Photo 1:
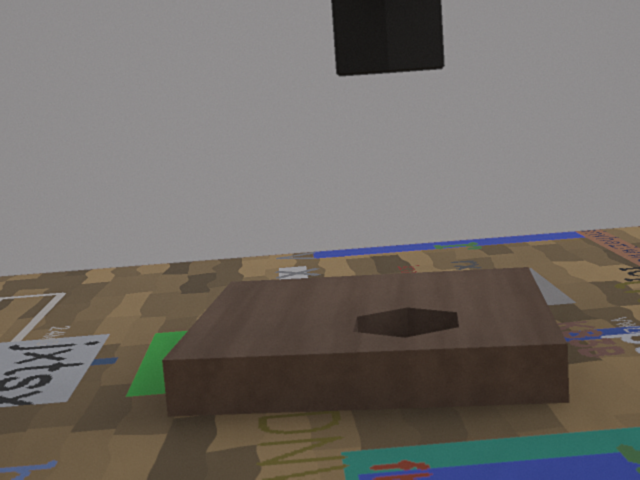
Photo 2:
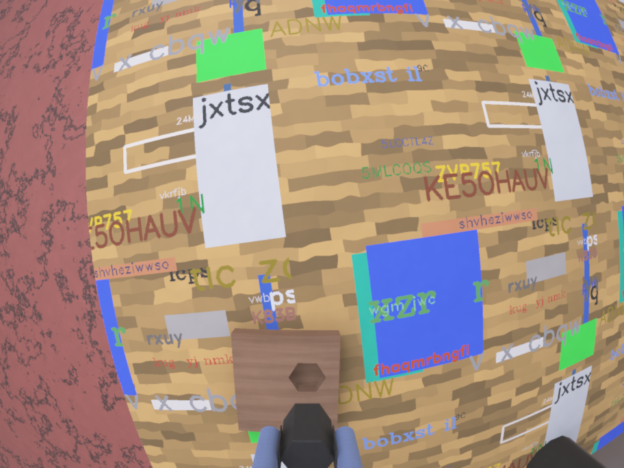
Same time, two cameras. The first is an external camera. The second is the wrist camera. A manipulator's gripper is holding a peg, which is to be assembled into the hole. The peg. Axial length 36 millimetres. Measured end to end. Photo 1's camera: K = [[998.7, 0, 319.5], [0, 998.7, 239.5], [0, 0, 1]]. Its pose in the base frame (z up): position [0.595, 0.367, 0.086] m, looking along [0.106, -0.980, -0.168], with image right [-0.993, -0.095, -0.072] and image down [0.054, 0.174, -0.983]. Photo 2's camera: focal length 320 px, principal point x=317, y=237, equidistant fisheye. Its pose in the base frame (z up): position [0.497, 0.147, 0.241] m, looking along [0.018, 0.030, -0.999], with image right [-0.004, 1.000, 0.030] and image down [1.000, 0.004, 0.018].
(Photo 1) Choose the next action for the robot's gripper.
It's lined up and straight, so push it straight in.

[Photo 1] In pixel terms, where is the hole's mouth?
x=406, y=321

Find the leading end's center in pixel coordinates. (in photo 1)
x=391, y=72

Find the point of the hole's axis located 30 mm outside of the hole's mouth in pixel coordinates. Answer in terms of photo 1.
x=398, y=190

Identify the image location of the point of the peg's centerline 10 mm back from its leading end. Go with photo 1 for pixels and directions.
x=388, y=25

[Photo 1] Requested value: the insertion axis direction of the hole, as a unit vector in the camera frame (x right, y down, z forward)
[0.07, 0.98, 0.17]

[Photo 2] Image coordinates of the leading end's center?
x=307, y=419

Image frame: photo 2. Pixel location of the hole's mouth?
x=307, y=377

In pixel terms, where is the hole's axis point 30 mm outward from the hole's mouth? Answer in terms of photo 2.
x=307, y=397

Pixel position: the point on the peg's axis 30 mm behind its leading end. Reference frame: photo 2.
x=307, y=452

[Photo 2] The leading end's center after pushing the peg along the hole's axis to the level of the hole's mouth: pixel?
x=307, y=377

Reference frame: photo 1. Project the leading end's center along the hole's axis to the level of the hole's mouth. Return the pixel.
x=406, y=321
